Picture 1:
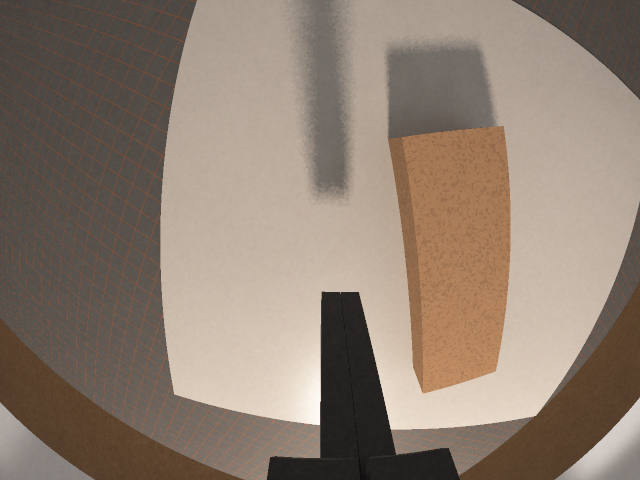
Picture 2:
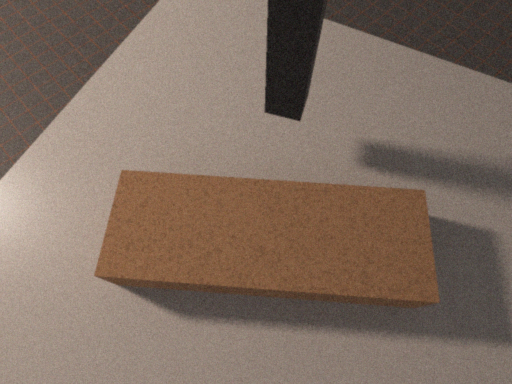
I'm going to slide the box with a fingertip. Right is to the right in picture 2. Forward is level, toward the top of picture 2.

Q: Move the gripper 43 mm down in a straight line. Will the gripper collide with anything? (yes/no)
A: yes
